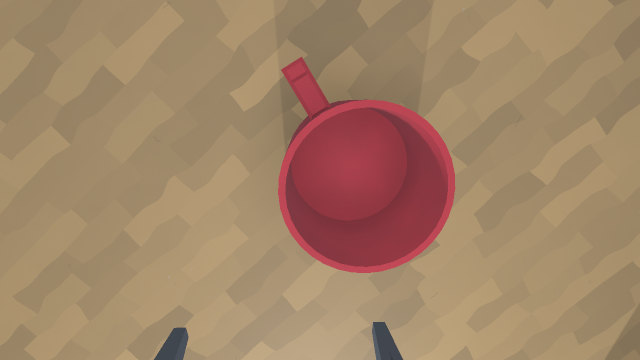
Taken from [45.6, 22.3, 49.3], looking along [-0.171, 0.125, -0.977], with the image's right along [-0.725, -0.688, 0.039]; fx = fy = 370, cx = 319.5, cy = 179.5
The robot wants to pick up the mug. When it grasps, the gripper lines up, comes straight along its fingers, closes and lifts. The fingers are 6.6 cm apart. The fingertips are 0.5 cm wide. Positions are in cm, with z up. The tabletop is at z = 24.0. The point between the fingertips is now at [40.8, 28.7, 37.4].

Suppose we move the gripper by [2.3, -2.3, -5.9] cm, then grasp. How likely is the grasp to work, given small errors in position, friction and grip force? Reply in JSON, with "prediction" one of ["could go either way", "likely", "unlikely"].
{"prediction": "could go either way"}
